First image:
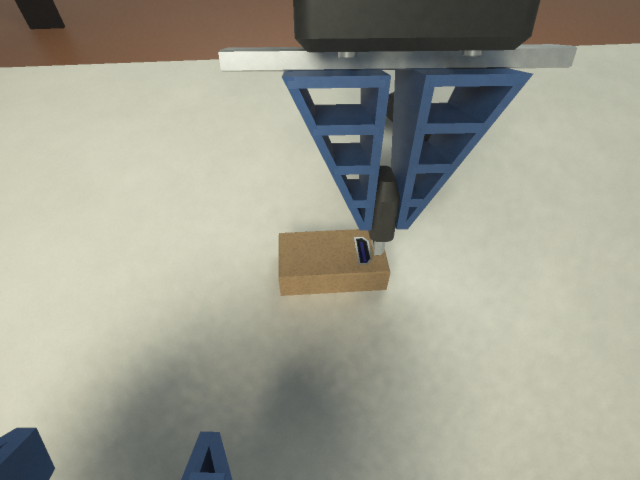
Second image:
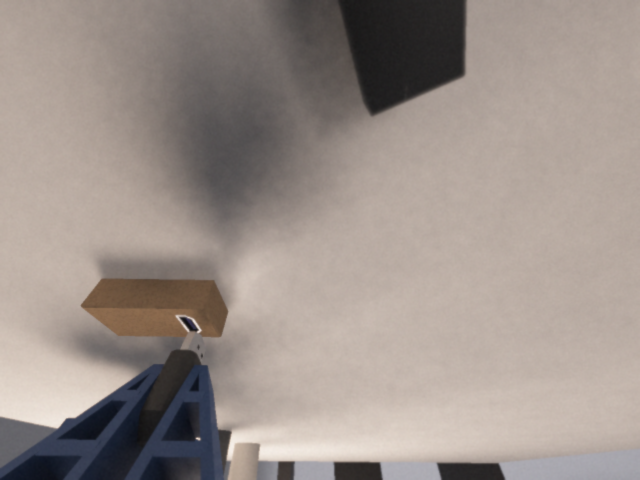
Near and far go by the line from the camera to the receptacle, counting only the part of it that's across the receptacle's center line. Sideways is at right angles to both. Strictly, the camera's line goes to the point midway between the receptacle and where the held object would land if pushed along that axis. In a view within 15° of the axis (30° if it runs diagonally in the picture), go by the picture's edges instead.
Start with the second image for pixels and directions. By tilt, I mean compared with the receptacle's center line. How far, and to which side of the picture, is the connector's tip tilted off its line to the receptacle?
4° to the right
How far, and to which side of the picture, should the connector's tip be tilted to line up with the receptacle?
4° to the left
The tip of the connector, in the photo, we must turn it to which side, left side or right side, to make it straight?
left
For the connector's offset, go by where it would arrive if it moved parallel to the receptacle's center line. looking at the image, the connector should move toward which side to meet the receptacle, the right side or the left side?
the left side
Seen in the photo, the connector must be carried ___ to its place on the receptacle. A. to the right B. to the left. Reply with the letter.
B
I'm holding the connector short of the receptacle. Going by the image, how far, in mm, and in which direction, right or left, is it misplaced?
5.5 mm, right
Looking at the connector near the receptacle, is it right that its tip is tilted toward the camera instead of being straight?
No
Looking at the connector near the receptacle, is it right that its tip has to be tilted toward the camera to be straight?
Yes
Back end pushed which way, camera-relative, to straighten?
Away from the camera.
